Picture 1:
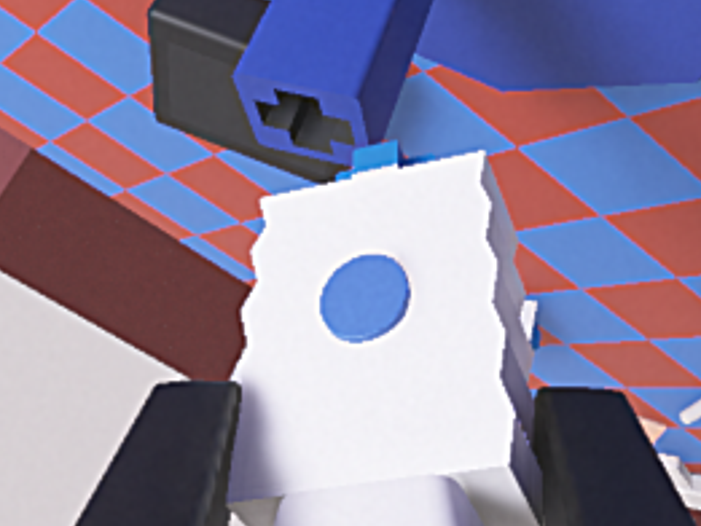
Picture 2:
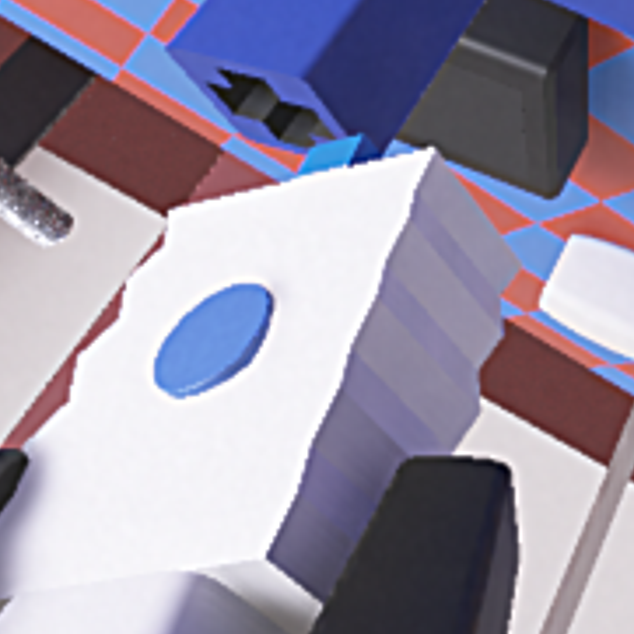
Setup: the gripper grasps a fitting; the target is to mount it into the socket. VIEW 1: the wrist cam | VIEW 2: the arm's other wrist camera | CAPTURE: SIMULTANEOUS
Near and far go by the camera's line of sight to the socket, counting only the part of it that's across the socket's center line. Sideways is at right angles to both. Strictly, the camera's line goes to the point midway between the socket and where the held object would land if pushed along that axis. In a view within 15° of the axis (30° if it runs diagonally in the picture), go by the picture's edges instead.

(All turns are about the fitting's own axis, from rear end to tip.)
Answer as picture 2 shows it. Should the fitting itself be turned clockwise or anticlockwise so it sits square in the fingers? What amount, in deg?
clockwise, 18°
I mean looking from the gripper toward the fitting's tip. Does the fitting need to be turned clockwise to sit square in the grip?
yes
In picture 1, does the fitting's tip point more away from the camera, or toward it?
away
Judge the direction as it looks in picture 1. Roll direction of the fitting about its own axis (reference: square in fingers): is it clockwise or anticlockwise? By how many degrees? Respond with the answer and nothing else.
anticlockwise, 18°
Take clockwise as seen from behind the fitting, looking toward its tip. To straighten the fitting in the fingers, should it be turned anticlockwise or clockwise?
clockwise
